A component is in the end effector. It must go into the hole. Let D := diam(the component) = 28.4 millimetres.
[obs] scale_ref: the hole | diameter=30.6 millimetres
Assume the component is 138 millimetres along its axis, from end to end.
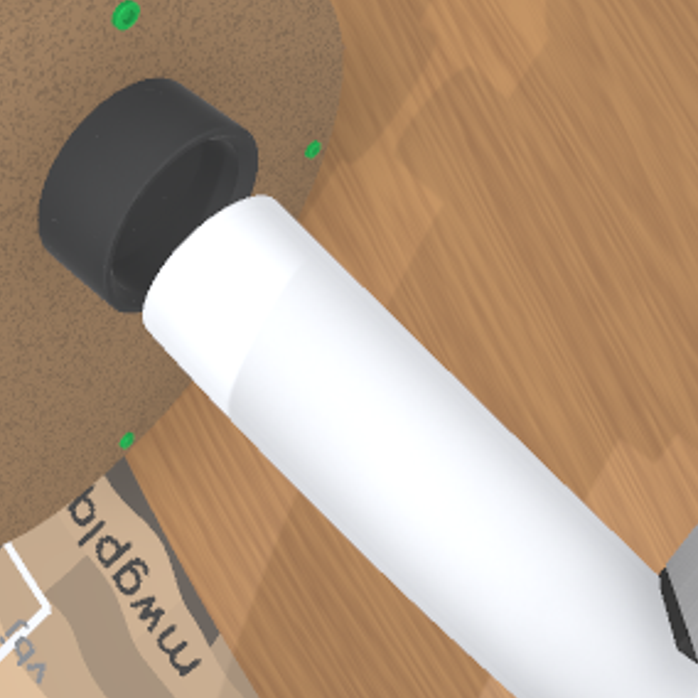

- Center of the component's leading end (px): x=212, y=266
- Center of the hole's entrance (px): x=185, y=223
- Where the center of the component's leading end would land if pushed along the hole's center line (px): x=155, y=221

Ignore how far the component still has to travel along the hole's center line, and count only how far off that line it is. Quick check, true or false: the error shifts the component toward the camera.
True

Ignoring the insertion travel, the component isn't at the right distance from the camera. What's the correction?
Move it farther from the camera.

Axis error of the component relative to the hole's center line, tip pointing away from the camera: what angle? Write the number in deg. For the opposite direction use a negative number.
-1.3

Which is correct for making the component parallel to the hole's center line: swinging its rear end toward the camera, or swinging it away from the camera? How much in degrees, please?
Toward, 1.3°

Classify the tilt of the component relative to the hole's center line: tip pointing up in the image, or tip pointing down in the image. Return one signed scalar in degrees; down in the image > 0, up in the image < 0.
-7.6
